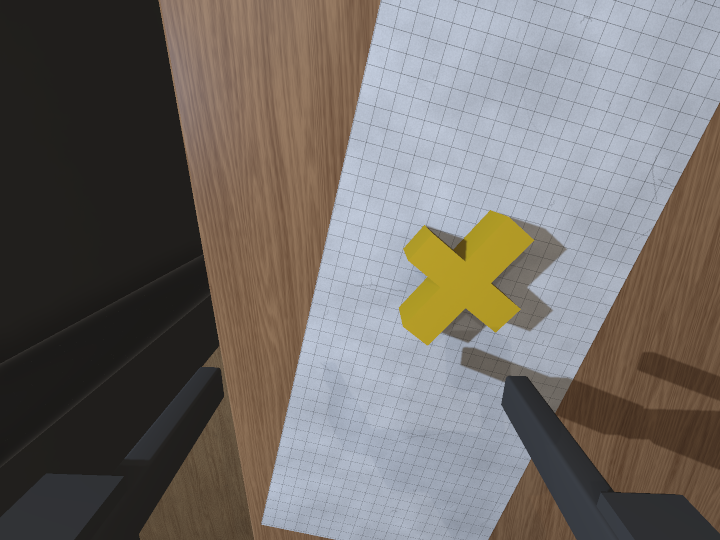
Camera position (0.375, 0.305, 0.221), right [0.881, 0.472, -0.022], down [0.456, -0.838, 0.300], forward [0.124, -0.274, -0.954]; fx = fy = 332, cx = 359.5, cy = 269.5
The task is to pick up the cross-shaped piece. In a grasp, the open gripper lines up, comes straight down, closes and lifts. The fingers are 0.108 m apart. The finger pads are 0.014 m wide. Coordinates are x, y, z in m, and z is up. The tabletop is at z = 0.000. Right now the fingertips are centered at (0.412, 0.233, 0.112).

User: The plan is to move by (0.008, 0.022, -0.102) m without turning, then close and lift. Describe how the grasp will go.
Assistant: A finger hits the cross-shaped piece on the way in.

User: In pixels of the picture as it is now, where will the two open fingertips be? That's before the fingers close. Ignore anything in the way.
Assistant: (310, 267) and (473, 271)

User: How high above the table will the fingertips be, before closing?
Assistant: 0.010 m

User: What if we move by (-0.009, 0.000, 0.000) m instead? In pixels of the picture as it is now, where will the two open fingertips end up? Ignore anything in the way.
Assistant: (200, 373) and (483, 381)

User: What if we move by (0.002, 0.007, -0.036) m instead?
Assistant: (263, 327) and (487, 333)
